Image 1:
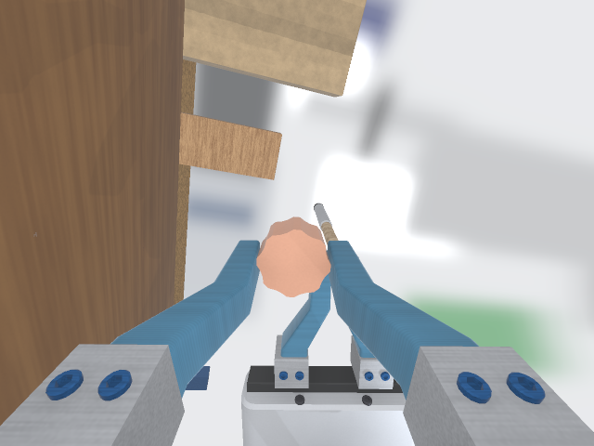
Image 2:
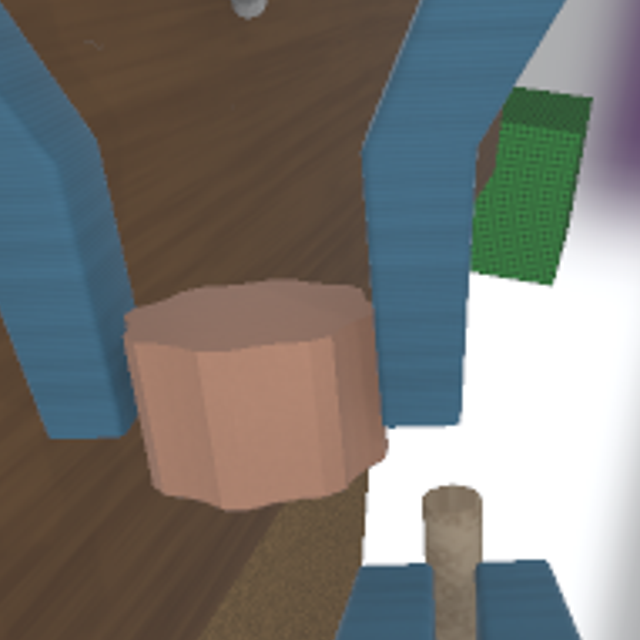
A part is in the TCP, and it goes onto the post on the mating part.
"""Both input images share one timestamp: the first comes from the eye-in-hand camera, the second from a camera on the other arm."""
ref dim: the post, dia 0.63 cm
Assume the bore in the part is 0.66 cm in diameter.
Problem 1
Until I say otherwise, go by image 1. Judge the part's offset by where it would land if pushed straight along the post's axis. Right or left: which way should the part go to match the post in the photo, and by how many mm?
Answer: Right, 18.1 mm
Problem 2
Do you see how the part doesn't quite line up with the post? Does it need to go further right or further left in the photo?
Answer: It needs to go further right.
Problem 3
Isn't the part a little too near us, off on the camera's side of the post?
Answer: Yes
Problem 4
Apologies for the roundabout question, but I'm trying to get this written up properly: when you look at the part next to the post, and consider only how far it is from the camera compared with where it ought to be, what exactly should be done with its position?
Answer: Move it farther from the camera
